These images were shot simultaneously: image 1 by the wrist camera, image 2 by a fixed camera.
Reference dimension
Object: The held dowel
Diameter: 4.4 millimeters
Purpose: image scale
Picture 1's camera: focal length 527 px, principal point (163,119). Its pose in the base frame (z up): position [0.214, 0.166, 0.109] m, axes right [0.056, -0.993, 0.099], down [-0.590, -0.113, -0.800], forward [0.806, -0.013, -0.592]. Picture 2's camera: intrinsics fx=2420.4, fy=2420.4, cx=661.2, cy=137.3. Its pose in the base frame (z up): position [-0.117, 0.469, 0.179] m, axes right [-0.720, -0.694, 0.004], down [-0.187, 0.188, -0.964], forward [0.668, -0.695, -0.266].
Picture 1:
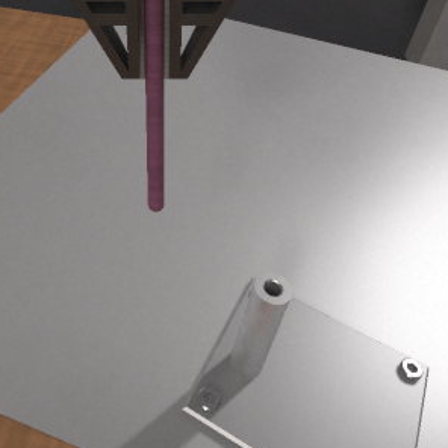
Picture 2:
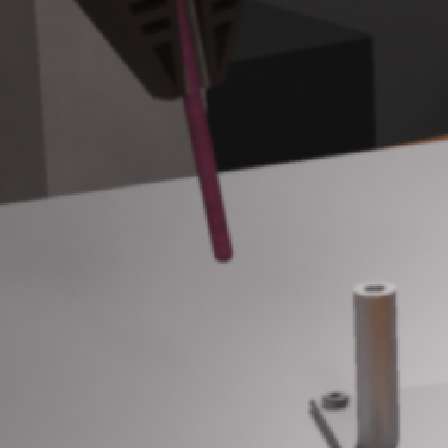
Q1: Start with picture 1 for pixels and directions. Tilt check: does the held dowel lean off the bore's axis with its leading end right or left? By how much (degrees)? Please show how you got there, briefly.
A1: Leading end at (156,209)
50 mm back along its center line: (154,34)
If it were straight, that would be at (177,45)
The difference has a component of 27.9 px left
At about 4.57 px/mm, that's 27.9 / 4.57 = 6.1 mm
Its upper end leans asin(6.1 / 50) = 7° that way, so its leading end points right
=> right, 7°
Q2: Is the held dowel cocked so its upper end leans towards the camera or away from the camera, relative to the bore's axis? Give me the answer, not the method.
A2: away
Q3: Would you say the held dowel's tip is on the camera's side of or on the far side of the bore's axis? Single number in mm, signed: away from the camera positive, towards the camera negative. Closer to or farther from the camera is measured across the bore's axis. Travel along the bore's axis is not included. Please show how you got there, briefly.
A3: Picture 1: leading end at (156,209), bore at (273,288)
Picture 2: leading end at (225,262), bore at (374,288)
Let g be the gap along the axis, d the offset away from picture 1's camera, and s the offset to the right in picture 1
s ≈ -34.6 mm
In picture 1 it looks 6.4 mm out along the axis: 0.63 g + 0.76 d + 0.14 s = 6.4
In picture 2 it looks 7.1 mm out along the axis: 0.95 g + 0.29 d + 0.15 s = 7.1
Solving: g = 11.3 mm, d = 5.4 mm
=> +5.4
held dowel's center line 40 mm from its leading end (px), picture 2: (191,92)
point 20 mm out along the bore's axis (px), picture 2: (372,206)
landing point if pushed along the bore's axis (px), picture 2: (227,309)
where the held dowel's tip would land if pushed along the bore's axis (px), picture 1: (152,237)
